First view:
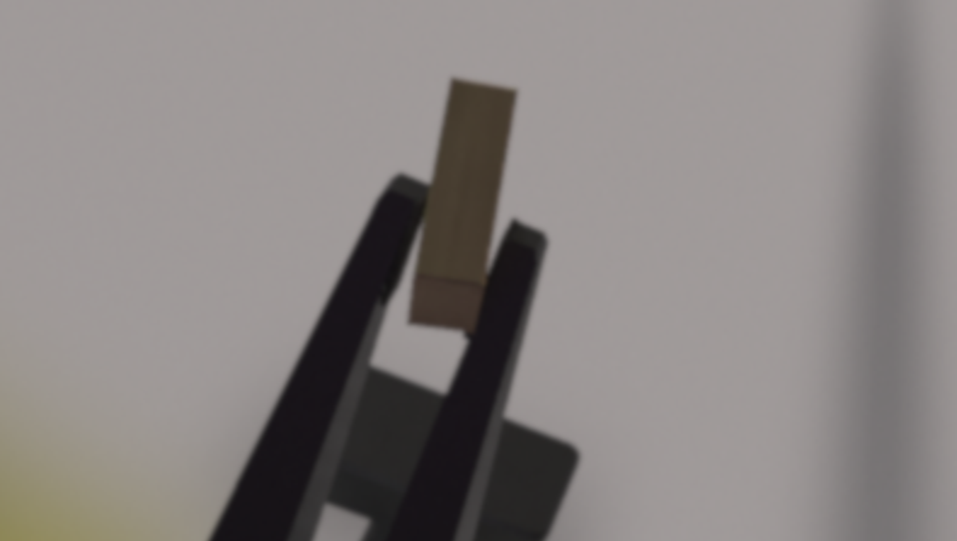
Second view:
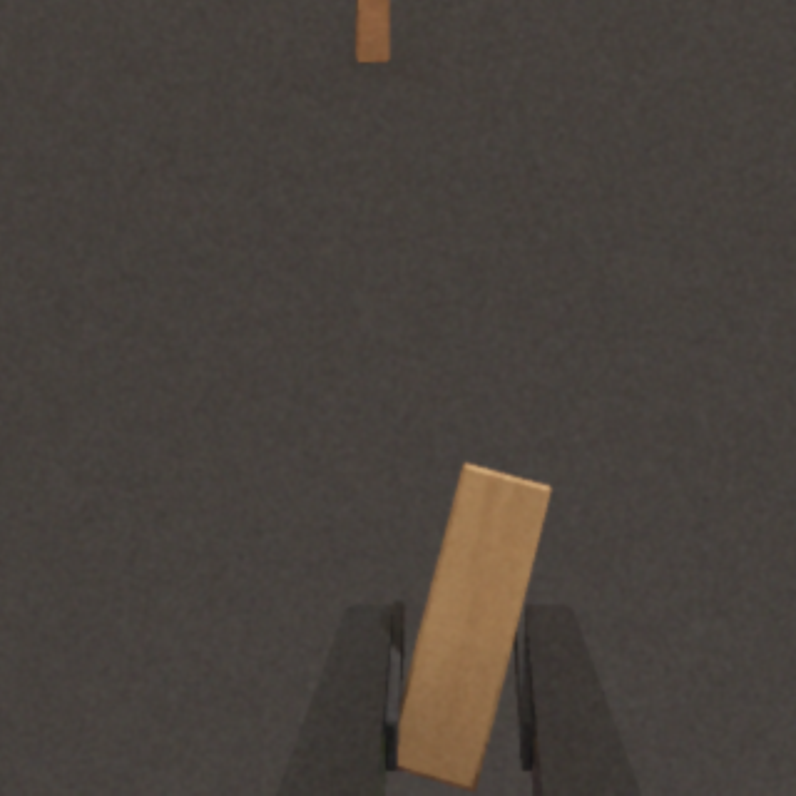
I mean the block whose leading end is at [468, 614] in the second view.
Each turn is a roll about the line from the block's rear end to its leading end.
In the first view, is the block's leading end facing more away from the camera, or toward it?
toward

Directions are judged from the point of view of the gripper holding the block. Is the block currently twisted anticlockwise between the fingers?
no

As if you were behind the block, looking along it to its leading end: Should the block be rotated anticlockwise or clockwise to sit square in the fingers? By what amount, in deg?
anticlockwise, 15 degrees
